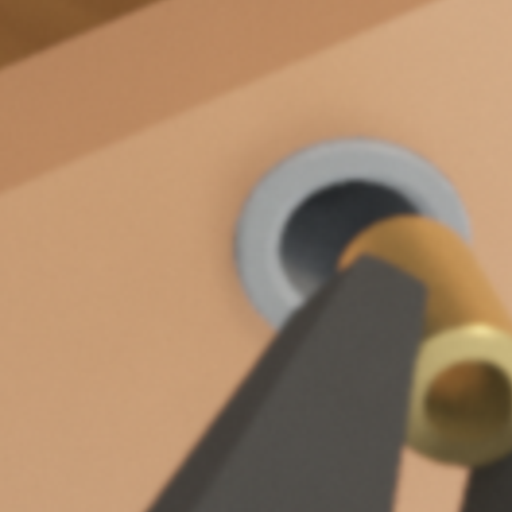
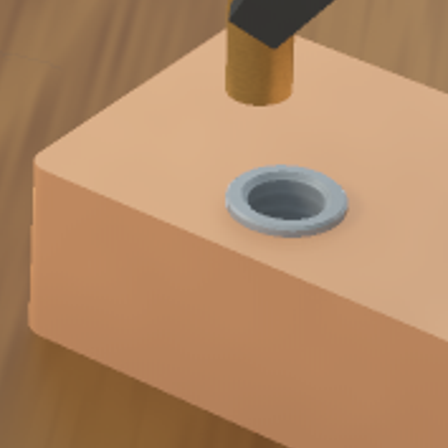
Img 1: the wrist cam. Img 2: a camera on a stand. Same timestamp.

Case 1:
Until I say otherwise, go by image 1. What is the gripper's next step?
Tilt the gripped bushing's rear end 2 degrees left, pivoting on its tip. Move the gripped bushing 2.4 mm left and 4.2 mm away from the camera. Then guide it straight in.
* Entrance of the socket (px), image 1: [356, 252]
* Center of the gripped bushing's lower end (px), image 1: [408, 281]
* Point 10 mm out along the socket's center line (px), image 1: [378, 310]
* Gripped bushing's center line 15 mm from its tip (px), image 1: [459, 379]
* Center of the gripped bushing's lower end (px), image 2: [259, 89]
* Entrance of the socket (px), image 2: [286, 195]
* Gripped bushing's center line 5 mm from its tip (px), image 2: [259, 54]
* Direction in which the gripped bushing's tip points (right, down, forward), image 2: [-0.01, 0.85, 0.53]
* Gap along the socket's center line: 16.4 mm
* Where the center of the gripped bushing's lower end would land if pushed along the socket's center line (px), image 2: [251, 200]
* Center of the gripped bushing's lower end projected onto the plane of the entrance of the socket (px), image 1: [370, 187]
